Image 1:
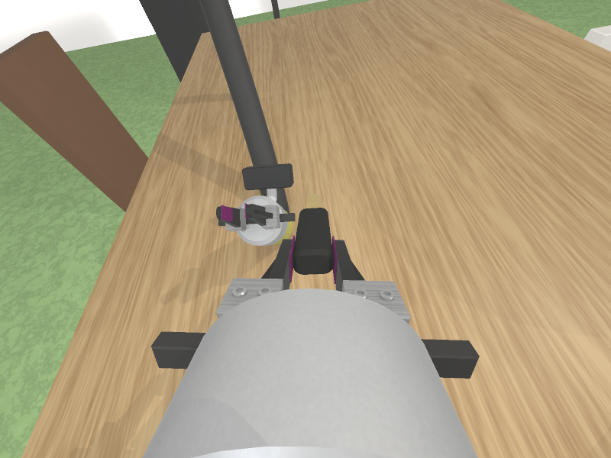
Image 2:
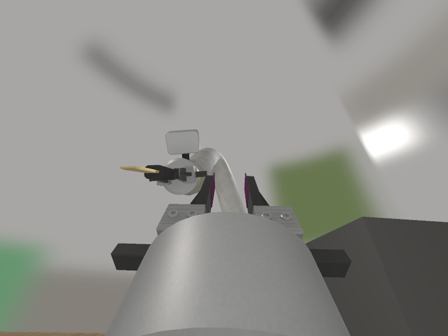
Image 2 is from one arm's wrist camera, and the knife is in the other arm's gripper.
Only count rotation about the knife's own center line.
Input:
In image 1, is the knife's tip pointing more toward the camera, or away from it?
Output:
Away
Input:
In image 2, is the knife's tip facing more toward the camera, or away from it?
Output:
Toward
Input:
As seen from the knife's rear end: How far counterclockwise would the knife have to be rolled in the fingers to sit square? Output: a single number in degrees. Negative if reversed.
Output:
-4
